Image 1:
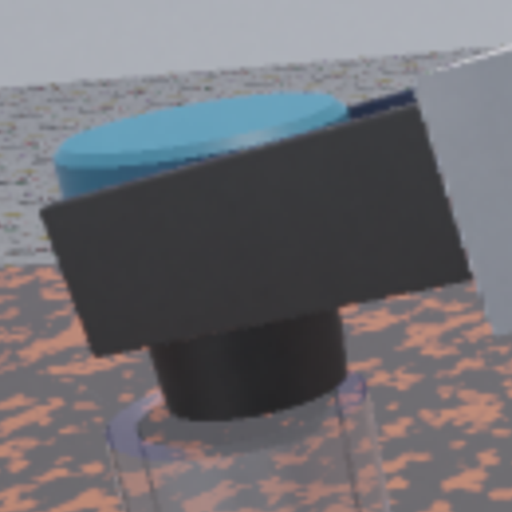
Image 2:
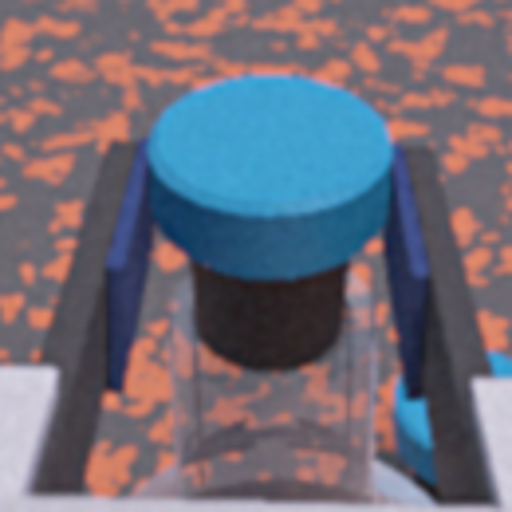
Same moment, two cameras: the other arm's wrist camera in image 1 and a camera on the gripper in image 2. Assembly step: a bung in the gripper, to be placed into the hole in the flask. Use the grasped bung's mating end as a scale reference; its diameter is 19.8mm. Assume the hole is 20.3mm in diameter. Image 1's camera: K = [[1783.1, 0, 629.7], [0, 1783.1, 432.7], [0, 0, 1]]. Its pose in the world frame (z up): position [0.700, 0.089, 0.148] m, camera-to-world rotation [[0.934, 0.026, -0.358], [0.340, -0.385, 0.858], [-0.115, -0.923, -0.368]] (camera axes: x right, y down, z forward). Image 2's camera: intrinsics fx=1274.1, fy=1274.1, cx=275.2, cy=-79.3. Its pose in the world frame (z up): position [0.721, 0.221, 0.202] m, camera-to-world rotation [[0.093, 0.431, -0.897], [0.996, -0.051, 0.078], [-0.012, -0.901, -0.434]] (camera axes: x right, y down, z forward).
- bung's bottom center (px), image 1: (258, 388)
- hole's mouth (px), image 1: (237, 408)
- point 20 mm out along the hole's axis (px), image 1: (197, 216)
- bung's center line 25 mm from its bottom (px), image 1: (203, 140)
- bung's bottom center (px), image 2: (269, 318)
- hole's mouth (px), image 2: (271, 315)
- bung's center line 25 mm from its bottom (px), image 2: (270, 146)
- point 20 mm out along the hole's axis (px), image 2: (269, 185)
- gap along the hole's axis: 2 mm
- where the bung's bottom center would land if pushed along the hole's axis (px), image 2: (269, 333)
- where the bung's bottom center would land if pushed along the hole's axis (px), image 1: (262, 411)
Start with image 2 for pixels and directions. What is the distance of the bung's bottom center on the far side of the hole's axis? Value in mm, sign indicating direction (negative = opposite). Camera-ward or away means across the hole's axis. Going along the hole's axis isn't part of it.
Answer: -3
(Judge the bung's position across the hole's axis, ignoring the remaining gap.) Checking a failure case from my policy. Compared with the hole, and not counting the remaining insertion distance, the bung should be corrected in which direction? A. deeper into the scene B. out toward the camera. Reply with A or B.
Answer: A
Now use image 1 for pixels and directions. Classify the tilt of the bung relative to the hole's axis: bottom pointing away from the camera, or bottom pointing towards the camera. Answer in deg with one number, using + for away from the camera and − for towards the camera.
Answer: -1.8
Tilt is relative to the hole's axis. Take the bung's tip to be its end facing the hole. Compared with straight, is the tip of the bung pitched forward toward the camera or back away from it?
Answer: The tip is pitched forward toward the camera.
